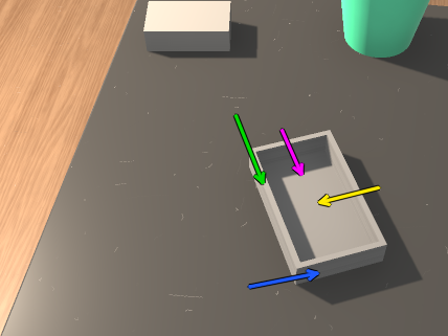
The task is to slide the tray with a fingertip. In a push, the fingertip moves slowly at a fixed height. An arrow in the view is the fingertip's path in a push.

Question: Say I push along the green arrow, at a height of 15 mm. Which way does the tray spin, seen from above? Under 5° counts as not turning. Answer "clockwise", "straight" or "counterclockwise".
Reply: counterclockwise
